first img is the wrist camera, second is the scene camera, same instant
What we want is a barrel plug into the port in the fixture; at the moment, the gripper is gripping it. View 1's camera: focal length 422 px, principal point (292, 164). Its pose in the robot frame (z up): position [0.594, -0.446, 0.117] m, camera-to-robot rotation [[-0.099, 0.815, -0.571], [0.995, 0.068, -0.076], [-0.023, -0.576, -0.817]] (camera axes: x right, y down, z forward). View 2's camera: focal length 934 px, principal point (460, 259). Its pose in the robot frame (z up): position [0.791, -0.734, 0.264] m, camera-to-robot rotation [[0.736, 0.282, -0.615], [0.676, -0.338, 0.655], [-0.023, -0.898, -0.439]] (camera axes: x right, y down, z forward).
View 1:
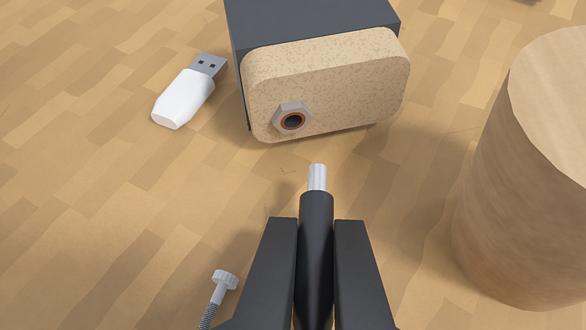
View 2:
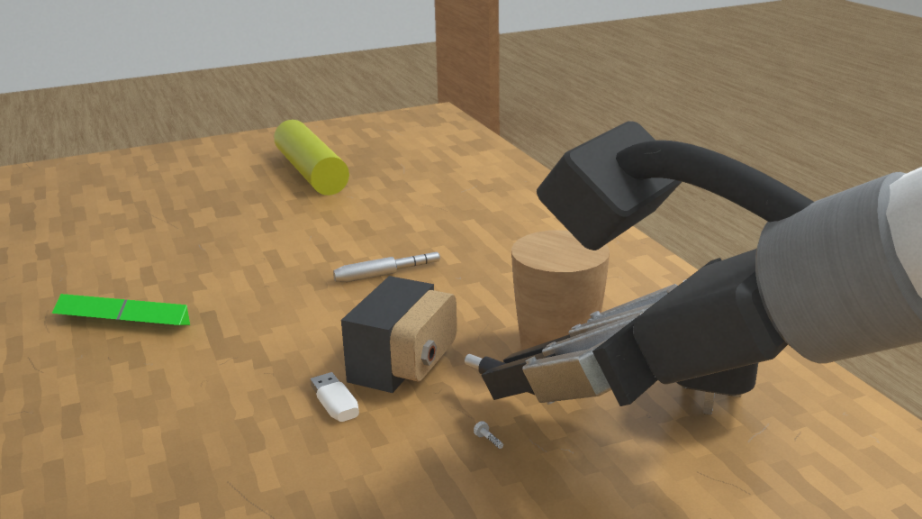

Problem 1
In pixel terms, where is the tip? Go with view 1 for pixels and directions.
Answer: (317, 167)
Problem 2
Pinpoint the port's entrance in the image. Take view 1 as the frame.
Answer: (293, 121)
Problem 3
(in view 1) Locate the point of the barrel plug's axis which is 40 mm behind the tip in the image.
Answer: (313, 307)
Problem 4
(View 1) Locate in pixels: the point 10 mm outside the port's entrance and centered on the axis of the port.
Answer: (300, 146)
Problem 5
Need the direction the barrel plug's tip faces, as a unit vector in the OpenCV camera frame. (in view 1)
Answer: [0.06, -0.79, 0.61]
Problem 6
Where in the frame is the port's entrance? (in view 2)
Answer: (431, 353)
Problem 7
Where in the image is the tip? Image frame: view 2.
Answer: (467, 358)
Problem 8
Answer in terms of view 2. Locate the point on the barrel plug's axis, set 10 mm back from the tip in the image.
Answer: (482, 364)
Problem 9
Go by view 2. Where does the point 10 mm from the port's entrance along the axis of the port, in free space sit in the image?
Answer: (450, 357)
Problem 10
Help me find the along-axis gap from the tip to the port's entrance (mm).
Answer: 17.7 mm
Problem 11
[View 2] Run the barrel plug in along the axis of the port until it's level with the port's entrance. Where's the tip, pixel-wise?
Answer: (434, 351)
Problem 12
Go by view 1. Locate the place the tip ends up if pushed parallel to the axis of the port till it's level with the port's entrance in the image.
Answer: (302, 121)
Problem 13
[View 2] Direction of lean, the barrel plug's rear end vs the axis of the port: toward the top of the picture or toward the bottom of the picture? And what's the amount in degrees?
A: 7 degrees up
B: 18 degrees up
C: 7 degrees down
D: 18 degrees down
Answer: C
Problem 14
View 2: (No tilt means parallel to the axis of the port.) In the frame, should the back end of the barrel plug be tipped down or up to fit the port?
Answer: up
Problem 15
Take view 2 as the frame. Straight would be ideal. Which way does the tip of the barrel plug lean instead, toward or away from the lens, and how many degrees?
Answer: Away from the lens, 15°
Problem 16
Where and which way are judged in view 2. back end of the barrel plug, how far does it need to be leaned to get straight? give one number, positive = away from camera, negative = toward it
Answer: +15°
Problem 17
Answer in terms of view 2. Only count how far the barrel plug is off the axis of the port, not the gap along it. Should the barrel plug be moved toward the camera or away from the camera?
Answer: toward the camera
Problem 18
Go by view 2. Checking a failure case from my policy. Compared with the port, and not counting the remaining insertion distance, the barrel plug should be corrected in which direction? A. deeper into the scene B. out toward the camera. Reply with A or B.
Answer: B
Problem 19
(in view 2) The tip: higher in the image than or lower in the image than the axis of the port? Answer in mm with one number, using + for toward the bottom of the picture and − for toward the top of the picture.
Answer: -1.0
